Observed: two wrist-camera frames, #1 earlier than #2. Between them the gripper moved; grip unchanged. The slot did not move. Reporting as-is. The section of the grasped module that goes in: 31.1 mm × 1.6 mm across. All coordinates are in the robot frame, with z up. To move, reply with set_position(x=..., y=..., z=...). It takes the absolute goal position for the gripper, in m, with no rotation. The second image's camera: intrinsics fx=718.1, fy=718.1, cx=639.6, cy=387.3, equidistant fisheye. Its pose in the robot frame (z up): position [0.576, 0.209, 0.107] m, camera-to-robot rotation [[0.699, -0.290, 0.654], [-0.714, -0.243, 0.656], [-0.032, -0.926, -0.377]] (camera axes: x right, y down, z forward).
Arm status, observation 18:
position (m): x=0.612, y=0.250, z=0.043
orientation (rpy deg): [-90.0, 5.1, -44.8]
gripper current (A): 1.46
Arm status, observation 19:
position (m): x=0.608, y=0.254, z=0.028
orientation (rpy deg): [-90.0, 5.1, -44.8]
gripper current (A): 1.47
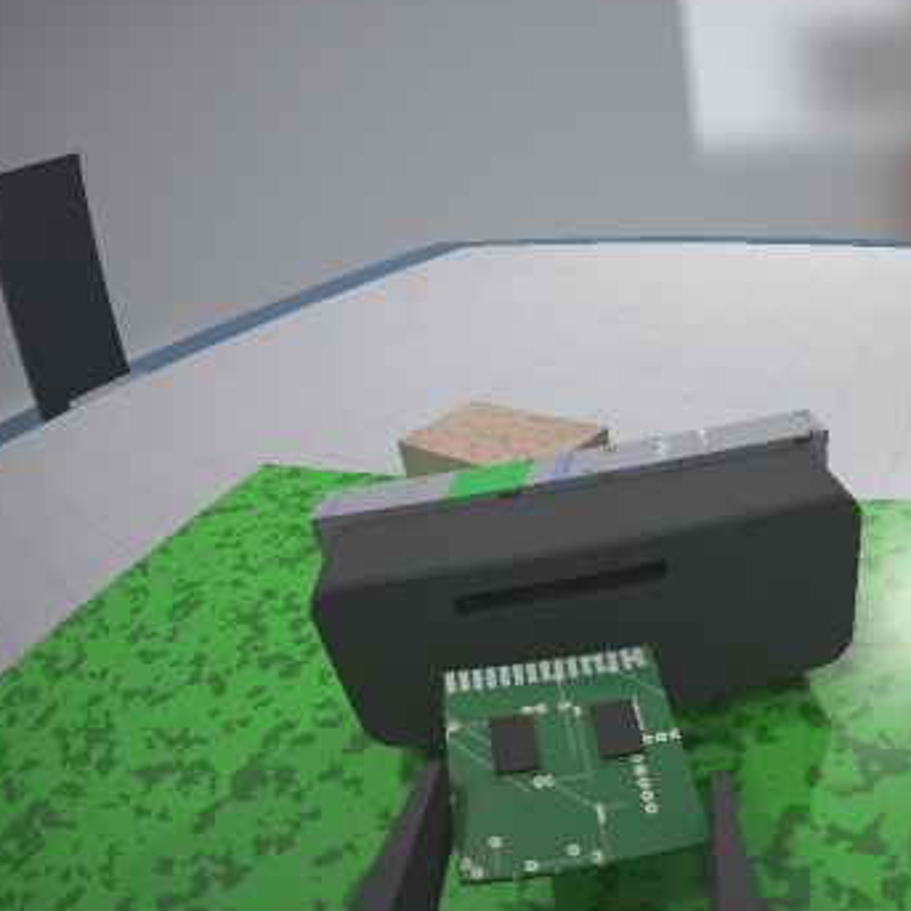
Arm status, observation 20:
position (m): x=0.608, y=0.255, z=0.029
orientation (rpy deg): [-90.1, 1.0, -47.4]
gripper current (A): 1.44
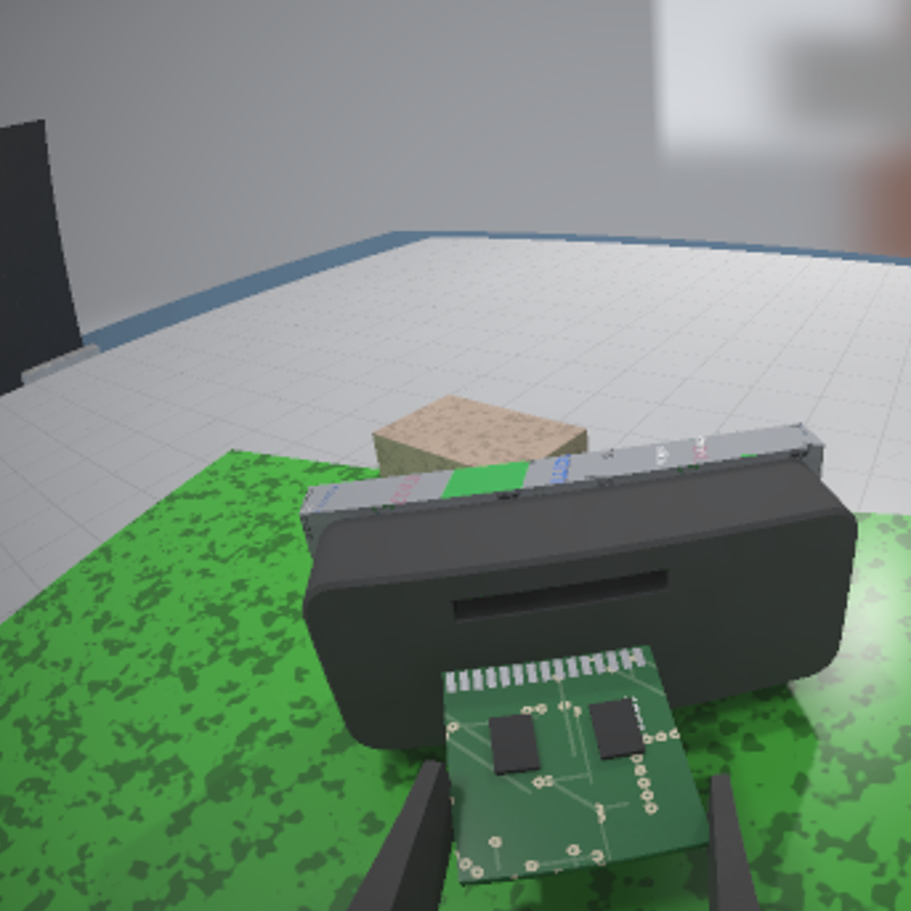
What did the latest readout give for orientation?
[-90.1, 1.0, -47.4]
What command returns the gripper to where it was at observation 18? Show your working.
Now at x=0.608, y=0.255, z=0.029
Move by x=0.004, y=-0.005, z=0.014
x: 0.608 + 0.004 = 0.612
y: 0.255 - 0.005 = 0.250
z: 0.029 + 0.014 = 0.043
Answer: set_position(x=0.612, y=0.250, z=0.043)
